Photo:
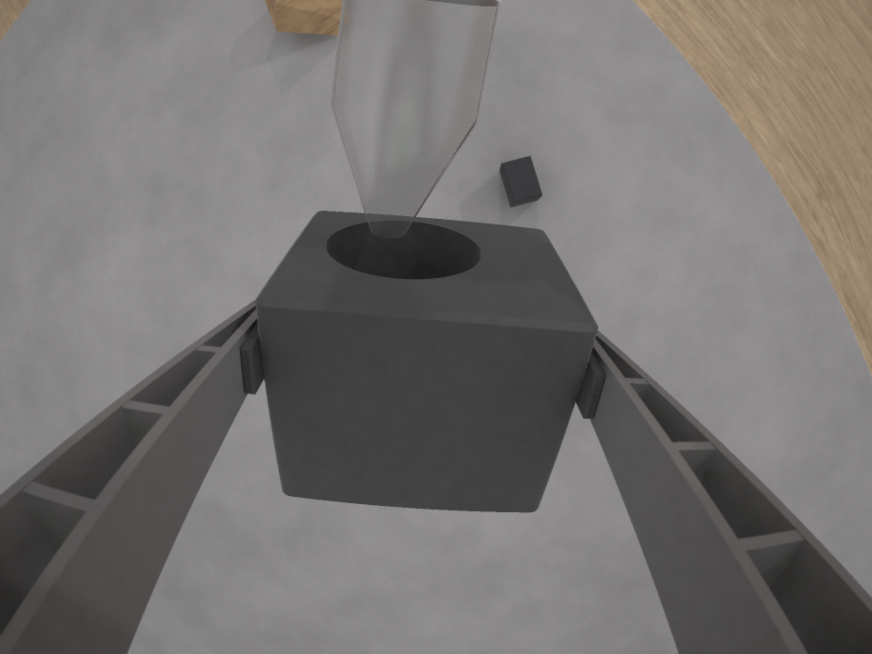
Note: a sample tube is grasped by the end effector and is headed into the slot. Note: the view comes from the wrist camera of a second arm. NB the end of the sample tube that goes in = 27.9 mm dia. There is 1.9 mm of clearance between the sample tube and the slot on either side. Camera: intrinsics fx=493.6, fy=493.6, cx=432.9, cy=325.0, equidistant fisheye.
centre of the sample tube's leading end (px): (387, 231)
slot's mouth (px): (404, 245)
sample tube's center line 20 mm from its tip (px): (400, 136)
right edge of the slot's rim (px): (480, 250)
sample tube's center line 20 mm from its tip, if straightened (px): (393, 135)
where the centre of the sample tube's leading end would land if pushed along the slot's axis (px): (387, 241)
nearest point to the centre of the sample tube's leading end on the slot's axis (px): (404, 236)
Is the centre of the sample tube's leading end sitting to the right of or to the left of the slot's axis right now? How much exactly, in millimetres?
3.5 mm left
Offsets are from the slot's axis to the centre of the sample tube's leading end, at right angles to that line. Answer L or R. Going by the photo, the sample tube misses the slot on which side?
L
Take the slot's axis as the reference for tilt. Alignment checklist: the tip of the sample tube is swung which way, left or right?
left
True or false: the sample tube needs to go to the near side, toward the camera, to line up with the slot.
True
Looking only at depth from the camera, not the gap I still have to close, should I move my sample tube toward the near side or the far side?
Toward the near side.
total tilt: 4.0 deg
